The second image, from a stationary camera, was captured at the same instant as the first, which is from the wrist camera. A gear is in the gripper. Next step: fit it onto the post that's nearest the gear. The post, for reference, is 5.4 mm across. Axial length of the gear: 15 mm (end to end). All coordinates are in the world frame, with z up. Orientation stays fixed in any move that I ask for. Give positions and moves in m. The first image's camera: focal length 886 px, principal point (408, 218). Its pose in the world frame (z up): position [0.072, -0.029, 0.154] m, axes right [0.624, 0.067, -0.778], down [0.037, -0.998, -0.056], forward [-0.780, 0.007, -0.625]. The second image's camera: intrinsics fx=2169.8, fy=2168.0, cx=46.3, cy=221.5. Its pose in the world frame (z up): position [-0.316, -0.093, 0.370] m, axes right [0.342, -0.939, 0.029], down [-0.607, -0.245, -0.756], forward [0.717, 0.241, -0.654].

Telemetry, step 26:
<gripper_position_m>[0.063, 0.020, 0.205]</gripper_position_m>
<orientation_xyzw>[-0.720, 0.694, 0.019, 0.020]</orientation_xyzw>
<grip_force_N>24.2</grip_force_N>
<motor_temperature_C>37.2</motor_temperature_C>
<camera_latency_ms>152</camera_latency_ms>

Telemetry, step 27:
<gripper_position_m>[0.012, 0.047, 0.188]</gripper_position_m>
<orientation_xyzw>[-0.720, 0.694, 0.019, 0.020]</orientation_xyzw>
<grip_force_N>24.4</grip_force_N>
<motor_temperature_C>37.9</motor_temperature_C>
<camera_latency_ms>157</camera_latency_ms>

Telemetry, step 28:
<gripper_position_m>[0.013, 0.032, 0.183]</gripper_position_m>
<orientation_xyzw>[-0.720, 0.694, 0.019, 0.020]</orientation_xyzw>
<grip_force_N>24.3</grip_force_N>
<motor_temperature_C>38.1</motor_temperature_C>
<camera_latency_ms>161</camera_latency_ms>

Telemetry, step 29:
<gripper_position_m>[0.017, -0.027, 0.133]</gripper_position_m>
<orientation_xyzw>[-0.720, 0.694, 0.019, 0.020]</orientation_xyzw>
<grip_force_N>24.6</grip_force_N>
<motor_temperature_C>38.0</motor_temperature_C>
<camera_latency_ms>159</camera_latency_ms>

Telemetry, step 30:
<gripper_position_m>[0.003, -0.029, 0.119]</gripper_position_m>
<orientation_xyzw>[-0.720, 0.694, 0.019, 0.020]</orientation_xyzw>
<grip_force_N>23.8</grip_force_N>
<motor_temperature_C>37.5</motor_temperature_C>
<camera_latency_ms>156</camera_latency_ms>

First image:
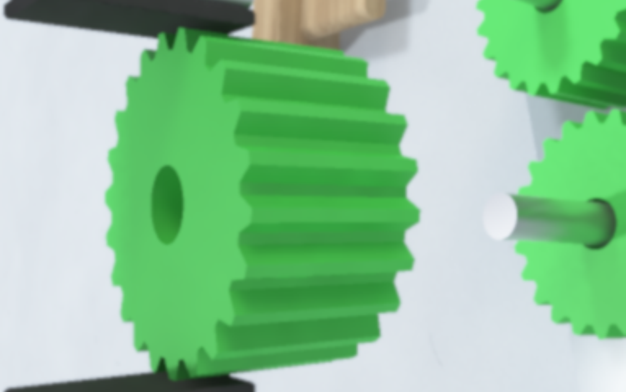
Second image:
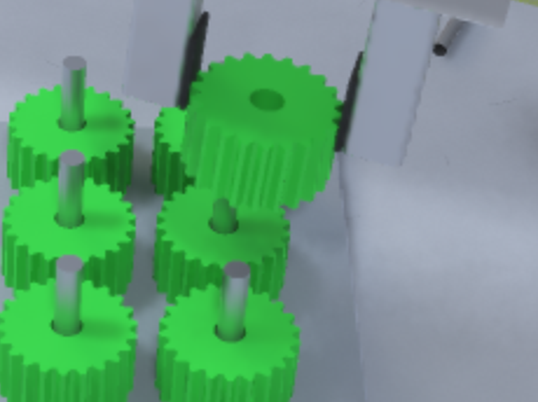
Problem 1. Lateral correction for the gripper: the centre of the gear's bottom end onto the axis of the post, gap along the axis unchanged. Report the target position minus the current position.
[-0.003, 0.001, 0.000]
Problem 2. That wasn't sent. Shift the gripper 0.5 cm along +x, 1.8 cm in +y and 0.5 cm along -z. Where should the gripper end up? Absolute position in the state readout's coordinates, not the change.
[0.008, -0.011, 0.114]
